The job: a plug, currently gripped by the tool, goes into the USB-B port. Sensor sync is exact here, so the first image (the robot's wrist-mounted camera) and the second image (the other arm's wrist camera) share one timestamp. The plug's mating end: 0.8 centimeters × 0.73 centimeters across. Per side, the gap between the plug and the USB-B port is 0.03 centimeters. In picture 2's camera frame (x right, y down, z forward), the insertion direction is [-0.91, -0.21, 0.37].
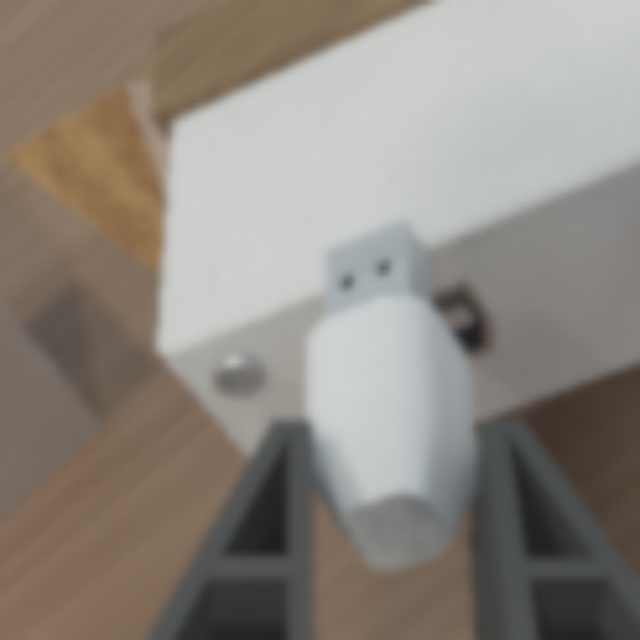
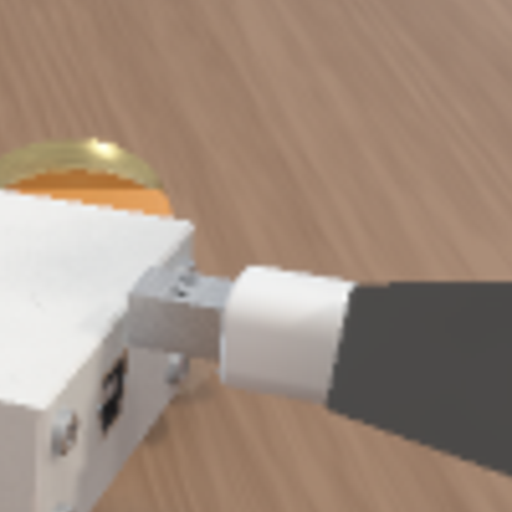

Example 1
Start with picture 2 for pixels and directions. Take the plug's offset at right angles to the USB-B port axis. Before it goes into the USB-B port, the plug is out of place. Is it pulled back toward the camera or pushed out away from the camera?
Pulled back

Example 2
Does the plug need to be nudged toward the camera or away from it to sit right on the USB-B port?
Away from it

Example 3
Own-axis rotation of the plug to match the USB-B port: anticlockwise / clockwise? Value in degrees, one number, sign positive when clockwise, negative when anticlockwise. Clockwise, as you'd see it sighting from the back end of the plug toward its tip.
0

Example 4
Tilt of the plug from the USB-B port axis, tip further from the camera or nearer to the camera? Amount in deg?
0°

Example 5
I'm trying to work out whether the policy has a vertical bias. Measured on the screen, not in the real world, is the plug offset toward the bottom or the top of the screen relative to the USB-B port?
Top

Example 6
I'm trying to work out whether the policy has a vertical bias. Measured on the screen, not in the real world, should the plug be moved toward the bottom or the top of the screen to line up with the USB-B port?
Bottom
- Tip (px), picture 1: (382, 260)
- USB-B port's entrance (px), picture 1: (439, 331)
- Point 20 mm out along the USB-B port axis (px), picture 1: (451, 490)
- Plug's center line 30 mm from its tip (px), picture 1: (394, 513)
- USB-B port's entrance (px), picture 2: (112, 396)
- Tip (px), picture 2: (135, 307)
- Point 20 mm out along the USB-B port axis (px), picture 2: (274, 428)
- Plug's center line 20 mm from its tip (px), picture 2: (302, 337)
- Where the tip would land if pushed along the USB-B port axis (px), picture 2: (117, 304)
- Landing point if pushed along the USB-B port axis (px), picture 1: (382, 244)

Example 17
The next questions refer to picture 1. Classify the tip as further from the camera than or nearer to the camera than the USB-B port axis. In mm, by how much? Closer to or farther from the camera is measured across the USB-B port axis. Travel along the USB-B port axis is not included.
Nearer, 11 mm

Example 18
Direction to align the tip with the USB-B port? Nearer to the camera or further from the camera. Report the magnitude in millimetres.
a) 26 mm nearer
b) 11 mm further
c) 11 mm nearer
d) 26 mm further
b

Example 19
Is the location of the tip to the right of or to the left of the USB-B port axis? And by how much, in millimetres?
Left, 5 mm

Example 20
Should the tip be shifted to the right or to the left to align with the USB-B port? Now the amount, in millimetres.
Right, 5 mm
